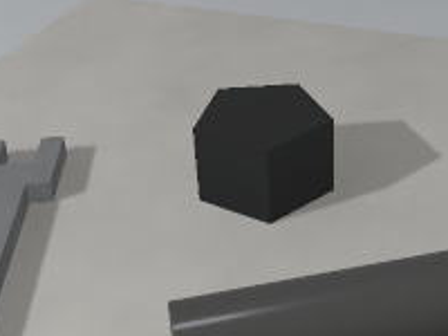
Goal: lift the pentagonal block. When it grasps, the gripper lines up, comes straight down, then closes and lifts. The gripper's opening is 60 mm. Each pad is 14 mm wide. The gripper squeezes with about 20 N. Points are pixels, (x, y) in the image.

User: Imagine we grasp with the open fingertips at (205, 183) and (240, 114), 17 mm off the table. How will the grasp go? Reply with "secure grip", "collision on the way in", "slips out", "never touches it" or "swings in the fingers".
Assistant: secure grip
